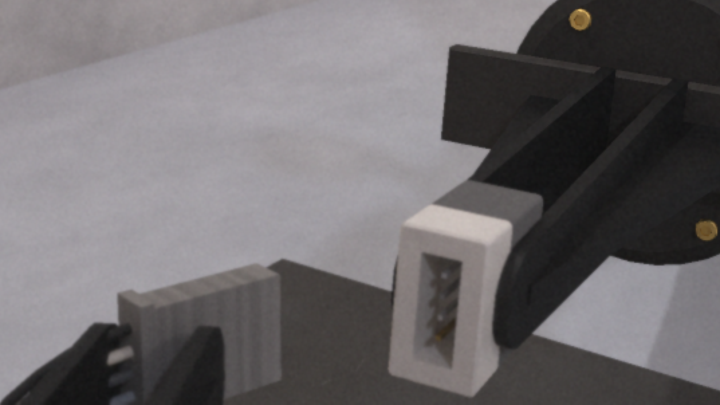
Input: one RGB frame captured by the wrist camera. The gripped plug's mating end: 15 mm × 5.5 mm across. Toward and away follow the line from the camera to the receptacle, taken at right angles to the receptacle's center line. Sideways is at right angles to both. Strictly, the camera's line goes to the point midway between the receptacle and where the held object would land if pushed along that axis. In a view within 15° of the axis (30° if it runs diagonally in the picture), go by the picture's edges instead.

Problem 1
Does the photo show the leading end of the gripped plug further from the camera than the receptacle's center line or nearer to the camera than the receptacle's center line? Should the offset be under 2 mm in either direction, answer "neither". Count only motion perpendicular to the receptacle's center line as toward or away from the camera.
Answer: further
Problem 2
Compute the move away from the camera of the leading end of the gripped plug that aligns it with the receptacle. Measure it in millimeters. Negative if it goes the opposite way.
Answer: -18
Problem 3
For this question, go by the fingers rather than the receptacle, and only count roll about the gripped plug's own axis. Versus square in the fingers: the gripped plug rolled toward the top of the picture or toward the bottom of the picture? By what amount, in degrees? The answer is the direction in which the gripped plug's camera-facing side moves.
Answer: 0°
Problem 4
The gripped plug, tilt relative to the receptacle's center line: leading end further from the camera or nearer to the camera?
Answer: nearer
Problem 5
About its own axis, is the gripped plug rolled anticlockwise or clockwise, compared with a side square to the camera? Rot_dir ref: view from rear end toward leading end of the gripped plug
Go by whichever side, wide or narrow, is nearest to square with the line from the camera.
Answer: clockwise
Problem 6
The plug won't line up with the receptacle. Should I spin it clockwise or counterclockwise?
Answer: Spin it 4° clockwise.
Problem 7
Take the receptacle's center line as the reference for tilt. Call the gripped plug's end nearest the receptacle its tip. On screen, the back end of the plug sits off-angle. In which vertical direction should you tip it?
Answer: Down
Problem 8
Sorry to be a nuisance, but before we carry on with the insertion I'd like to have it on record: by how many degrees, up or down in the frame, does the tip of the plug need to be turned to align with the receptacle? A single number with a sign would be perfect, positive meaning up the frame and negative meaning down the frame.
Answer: +17°
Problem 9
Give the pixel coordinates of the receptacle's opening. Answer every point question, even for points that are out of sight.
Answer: (436, 311)
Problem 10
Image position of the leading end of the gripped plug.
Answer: (270, 320)
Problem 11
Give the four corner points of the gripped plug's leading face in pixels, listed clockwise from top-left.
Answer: (258, 262), (281, 273), (282, 379), (260, 365)
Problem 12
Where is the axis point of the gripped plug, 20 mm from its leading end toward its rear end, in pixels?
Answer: (136, 360)
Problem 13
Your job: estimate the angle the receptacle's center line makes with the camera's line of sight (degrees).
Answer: 30°
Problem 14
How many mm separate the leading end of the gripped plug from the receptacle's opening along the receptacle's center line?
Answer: 6 mm
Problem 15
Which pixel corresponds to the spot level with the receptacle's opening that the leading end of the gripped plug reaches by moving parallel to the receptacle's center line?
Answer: (293, 305)
